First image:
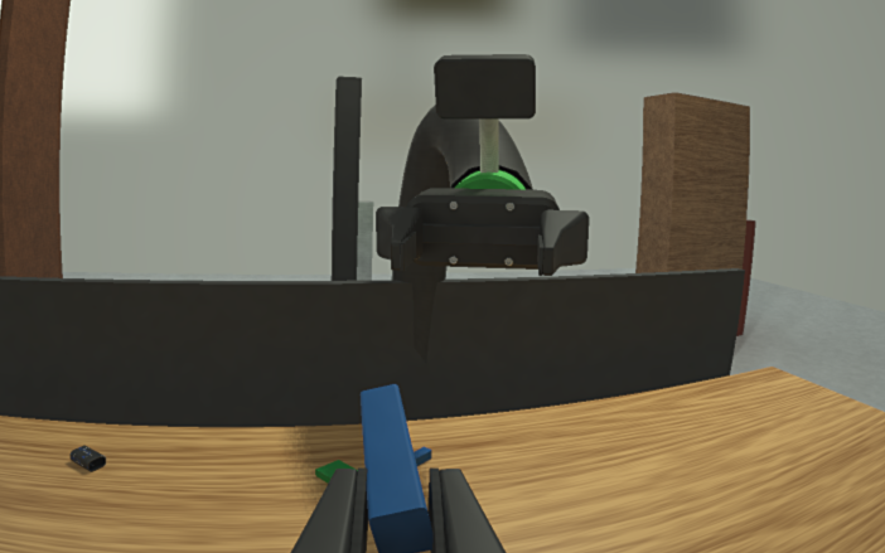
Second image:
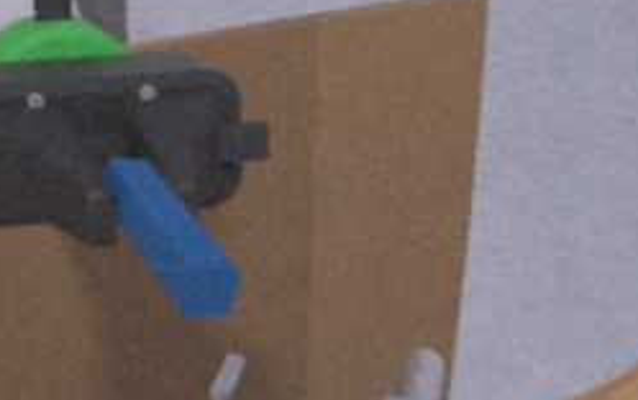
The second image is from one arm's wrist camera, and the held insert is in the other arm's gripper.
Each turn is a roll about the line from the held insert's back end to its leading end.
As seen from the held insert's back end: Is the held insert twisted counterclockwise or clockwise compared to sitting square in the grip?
Counterclockwise
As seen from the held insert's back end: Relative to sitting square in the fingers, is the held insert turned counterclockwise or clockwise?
Counterclockwise
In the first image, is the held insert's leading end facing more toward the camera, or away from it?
Away
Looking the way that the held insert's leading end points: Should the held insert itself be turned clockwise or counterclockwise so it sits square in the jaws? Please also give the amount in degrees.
Clockwise, 12 deg
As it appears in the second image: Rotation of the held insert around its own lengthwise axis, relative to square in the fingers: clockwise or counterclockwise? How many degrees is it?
Clockwise, 12 deg
